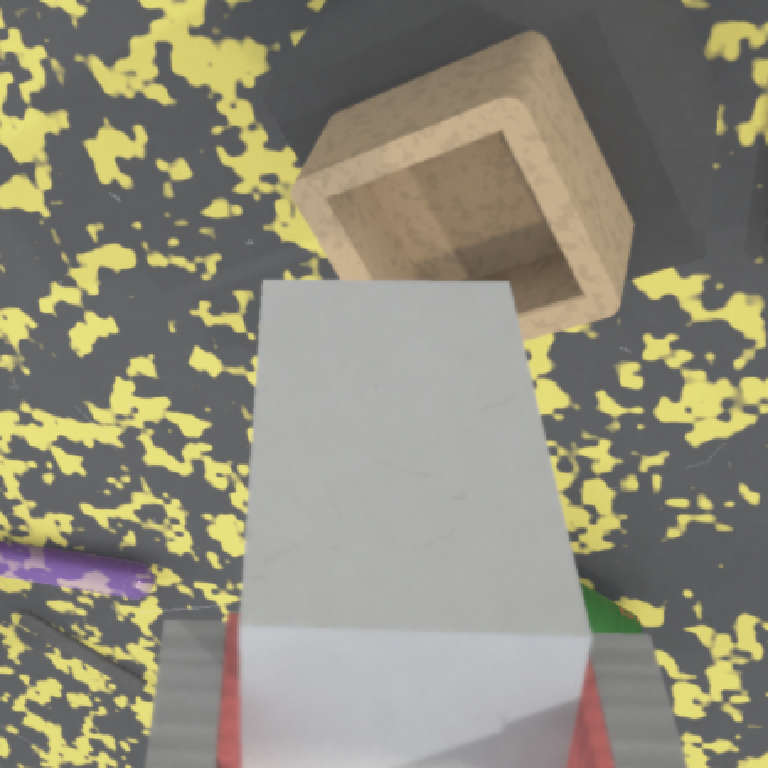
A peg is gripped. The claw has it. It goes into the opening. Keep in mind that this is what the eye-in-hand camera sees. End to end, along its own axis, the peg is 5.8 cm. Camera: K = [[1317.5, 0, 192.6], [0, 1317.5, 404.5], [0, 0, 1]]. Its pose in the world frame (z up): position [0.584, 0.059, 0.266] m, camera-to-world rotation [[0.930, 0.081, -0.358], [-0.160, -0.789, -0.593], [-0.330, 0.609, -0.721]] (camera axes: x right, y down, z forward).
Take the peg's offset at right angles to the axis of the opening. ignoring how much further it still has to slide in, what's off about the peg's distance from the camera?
it's too close

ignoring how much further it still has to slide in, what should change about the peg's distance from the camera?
make it farther

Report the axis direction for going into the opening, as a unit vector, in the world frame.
[0.00, 0.00, -1.00]

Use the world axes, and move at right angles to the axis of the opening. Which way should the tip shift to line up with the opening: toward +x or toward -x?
+x

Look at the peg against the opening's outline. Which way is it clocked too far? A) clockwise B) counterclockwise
A

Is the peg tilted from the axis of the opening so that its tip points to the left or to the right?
left

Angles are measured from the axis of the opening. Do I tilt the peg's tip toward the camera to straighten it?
Yes.

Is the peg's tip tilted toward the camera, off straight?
No.

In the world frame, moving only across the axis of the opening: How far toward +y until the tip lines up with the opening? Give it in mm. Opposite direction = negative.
-6.8

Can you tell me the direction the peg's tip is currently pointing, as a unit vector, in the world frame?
[-0.27, -0.04, -0.96]

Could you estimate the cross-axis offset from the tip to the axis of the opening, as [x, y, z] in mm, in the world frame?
[0.8, -6.8, 0.0]

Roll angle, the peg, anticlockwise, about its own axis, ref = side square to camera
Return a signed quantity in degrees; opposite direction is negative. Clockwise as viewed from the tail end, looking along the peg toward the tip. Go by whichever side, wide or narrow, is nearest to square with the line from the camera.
-6

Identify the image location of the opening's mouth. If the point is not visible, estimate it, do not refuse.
(452, 247)

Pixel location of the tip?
(379, 381)

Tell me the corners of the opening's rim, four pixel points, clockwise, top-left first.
(325, 200), (500, 132), (583, 296), (411, 347)

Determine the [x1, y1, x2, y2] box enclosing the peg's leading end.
[262, 279, 509, 474]

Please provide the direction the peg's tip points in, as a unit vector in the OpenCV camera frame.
[0.08, -0.58, 0.81]

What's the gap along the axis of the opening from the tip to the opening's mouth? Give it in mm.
43.0 mm

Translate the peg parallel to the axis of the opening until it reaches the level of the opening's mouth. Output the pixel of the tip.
(445, 208)
